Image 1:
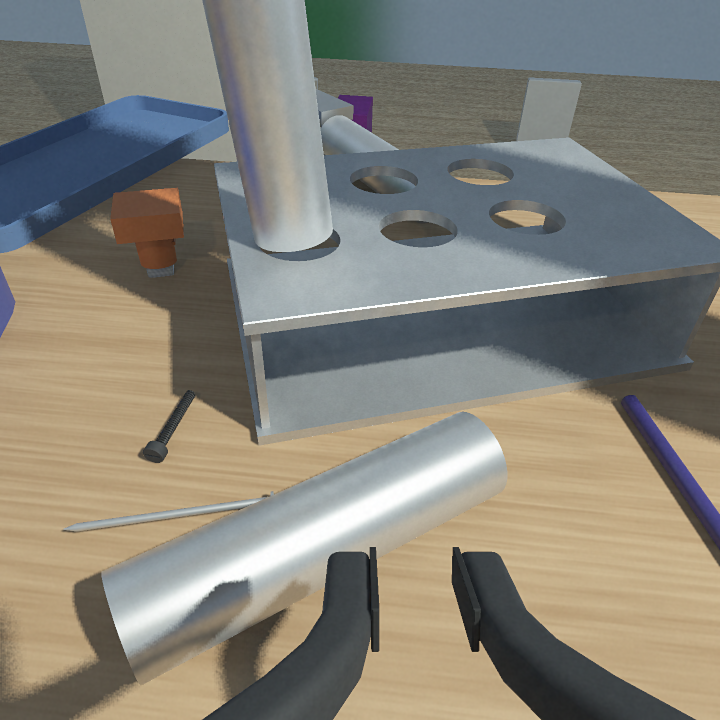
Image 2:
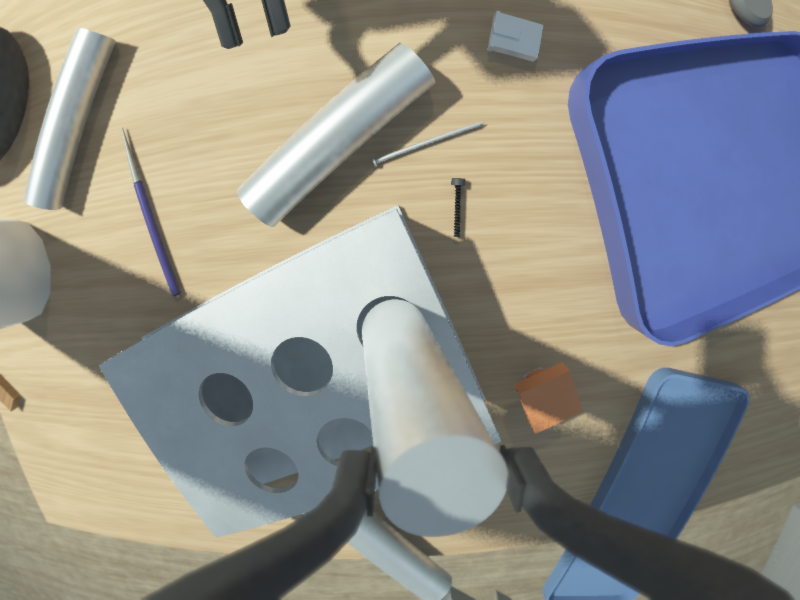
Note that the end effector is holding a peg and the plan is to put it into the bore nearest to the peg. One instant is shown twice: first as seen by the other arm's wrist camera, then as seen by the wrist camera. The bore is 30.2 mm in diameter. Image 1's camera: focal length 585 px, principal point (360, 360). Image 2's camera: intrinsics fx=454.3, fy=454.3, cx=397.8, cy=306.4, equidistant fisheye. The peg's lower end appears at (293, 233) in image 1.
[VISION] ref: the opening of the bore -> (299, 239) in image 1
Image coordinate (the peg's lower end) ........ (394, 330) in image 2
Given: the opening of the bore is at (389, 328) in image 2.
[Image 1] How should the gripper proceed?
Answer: Tilt the peg's rear end 6 deg to the right and 2 deg toward the viewer, pivoting on its tip. Shift the peg 1.9 mm to the right and 1.0 mm toward the viewer. Then guide it straight in.
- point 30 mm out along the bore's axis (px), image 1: (295, 159)
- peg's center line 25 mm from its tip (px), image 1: (282, 165)
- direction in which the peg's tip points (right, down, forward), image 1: [0.09, 0.78, 0.62]
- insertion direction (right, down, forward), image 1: [-0.03, 0.76, 0.64]
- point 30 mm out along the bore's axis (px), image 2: (387, 351)
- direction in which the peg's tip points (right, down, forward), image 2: [-0.11, -0.26, 0.96]
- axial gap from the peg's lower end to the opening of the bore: 2.3 mm
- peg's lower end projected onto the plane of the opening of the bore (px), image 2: (394, 329)
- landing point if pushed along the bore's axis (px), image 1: (293, 238)
